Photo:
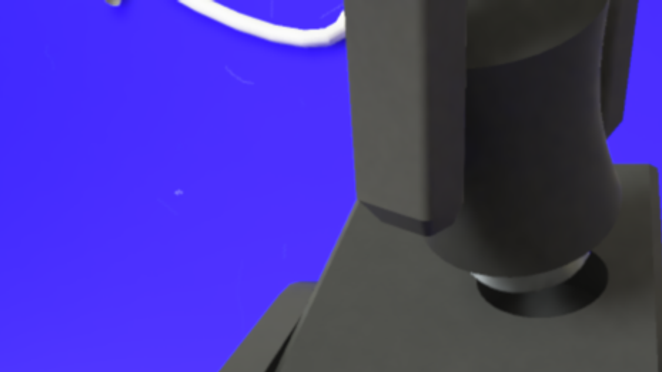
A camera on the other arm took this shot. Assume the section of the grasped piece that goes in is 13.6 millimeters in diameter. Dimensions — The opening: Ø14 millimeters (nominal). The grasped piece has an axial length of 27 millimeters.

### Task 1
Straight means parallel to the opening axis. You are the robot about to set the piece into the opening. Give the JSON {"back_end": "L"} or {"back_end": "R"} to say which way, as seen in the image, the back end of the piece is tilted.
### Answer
{"back_end": "L"}
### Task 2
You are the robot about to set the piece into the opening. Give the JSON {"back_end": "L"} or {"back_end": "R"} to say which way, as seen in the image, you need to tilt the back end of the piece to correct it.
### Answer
{"back_end": "R"}
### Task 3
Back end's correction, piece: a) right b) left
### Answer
a
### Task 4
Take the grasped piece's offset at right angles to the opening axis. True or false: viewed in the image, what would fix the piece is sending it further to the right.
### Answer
True
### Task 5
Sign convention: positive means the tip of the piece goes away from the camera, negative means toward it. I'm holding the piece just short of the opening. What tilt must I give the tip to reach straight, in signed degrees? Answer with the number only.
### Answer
-11
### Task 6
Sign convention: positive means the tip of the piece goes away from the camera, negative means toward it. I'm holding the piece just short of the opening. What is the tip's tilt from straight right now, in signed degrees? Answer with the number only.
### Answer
11
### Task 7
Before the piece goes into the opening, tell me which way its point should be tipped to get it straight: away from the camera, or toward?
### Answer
Toward
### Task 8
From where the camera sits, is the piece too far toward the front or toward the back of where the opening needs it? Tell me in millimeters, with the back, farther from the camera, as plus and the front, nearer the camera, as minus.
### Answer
+1.0 mm
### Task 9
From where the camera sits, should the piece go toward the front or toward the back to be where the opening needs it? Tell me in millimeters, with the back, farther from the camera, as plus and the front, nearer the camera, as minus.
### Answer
-1.0 mm
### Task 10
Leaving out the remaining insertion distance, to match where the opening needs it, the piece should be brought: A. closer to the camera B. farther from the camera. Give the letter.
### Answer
A
